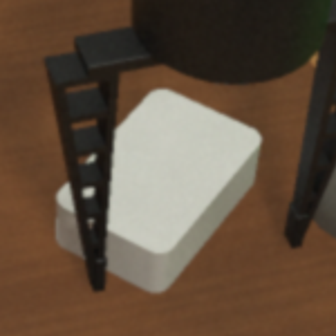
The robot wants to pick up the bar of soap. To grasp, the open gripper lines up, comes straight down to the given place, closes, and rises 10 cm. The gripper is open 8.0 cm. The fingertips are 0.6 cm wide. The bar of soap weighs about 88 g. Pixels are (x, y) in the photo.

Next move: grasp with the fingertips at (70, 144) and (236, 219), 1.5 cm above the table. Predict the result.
It's held firmly, and lifts cleanly.
